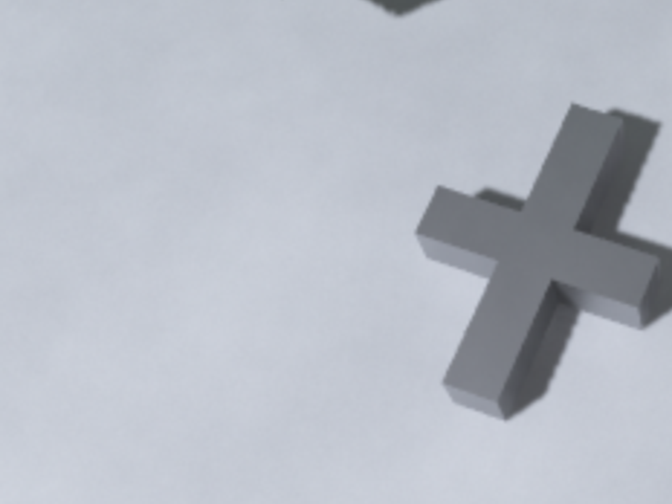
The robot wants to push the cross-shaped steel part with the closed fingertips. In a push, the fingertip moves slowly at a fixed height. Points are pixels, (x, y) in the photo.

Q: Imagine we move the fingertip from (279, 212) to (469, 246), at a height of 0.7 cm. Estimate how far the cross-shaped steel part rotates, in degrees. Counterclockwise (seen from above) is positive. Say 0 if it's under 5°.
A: 0
